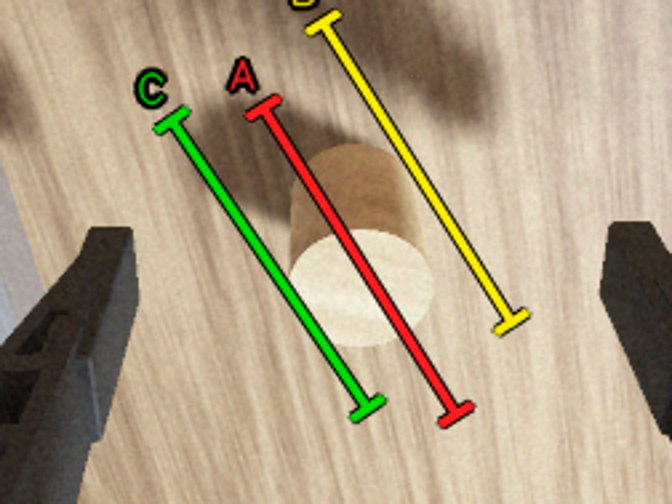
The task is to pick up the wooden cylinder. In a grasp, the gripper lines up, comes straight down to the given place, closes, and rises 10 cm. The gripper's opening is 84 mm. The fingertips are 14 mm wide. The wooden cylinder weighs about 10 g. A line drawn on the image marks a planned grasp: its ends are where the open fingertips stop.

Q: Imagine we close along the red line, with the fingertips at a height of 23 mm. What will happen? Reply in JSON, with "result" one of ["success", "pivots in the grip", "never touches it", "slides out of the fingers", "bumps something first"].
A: {"result": "success"}
